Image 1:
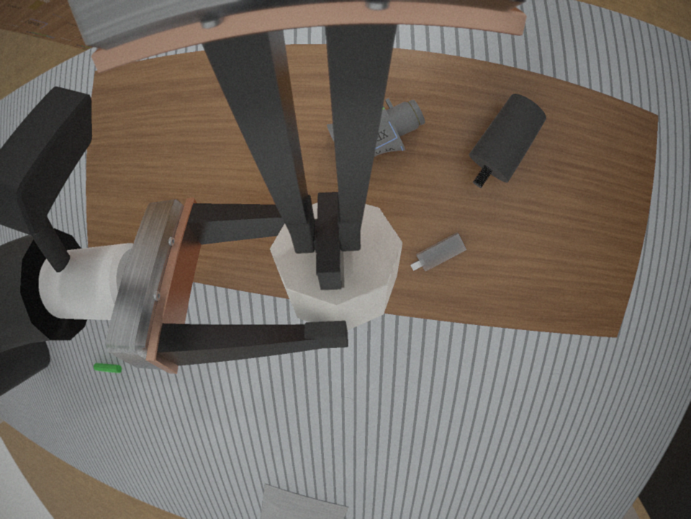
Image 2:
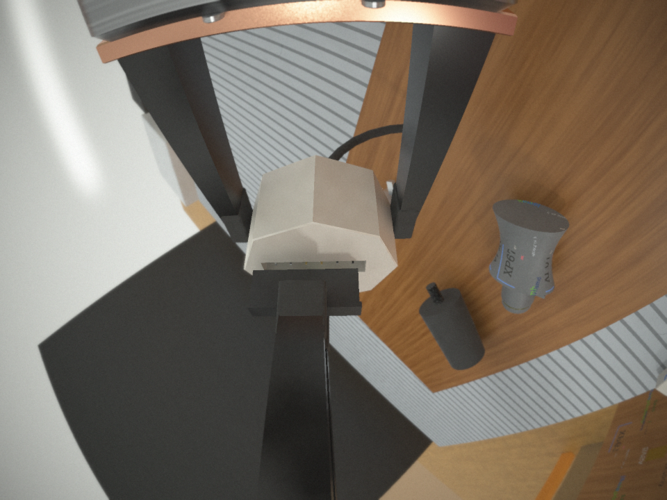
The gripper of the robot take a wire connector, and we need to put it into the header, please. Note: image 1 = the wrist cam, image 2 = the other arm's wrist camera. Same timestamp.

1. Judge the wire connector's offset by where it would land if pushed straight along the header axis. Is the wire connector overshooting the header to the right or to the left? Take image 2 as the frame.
left

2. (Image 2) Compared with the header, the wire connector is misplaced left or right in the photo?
Left

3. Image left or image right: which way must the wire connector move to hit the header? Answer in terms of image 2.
Image right
